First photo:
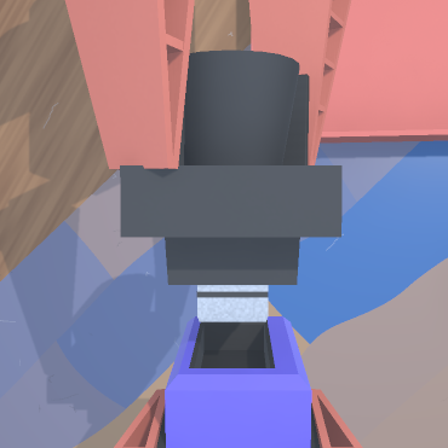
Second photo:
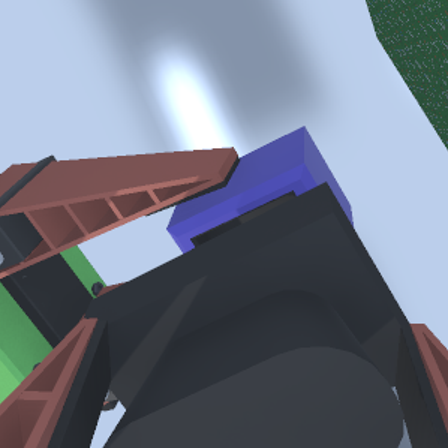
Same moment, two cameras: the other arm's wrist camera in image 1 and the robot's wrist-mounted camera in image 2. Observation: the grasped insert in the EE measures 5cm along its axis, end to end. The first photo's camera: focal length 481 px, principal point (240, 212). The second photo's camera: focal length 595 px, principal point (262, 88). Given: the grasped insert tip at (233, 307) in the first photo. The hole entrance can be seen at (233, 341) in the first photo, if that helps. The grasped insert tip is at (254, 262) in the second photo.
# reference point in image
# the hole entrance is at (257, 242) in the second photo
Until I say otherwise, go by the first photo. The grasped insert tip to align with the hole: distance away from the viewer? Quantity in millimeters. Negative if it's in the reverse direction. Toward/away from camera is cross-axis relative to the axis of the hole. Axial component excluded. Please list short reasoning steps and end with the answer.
The first photo: tip at (233, 307), hole at (233, 341)
The second photo: tip at (254, 262), hole at (257, 242)
Let g be the gap along the axis, d the offset away from the first photo's camera, and s the offset to the right in the first photo
s ≈ 0.1 mm
In the first photo it looks 7.3 mm out along the axis: 0.93 g + 0.36 d = 7.3
In the second photo it looks -0.1 mm across the axis (right is positive): 0.79 d + 0.61 s = -0.1
Solving: g = 7.9 mm, d = -0.2 mm
Final answer: 0.2

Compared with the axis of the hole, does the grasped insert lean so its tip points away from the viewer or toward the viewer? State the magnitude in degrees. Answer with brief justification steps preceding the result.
If it were straight, the grasped insert would be seen about 73° from end-on
It's seen about 77° from end-on
Its rear end leans 77 - 73 = 4° away from the viewer, so its tip points toward the viewer
Final answer: toward, 4°

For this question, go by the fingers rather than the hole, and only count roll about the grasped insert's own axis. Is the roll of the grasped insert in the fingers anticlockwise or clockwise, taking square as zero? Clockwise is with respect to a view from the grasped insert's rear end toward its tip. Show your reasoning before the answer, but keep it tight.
Across its tip, its midline runs from (203, 307) to (263, 307)
Square in the fingers, that would run from (209, 303) to (259, 310)
So it's rolled about 30° anticlockwise
Final answer: anticlockwise

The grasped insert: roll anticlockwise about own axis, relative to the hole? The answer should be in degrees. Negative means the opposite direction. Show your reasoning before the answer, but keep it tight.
Across its tip, its midline runs from (203, 307) to (263, 307)
Matched to the hole, that would run from (203, 307) to (263, 307)
So it's rolled about 0°
Final answer: 0
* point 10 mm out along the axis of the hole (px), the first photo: (233, 297)
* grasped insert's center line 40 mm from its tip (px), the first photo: (233, 126)
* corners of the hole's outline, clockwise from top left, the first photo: (203, 321), (264, 321), (270, 366), (193, 366)
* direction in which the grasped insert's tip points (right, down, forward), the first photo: [0.00, 1.00, 0.04]
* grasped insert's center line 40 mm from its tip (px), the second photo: (249, 401)
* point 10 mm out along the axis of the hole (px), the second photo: (254, 267)
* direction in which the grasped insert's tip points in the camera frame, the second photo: [0.01, -0.29, 0.96]
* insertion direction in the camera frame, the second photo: [0.07, -0.32, 0.95]
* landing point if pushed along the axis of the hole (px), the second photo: (257, 243)
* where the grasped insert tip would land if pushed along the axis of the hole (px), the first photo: (233, 341)

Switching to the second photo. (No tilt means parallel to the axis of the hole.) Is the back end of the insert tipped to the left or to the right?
right

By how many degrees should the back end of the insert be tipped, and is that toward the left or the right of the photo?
3°, toward the left.
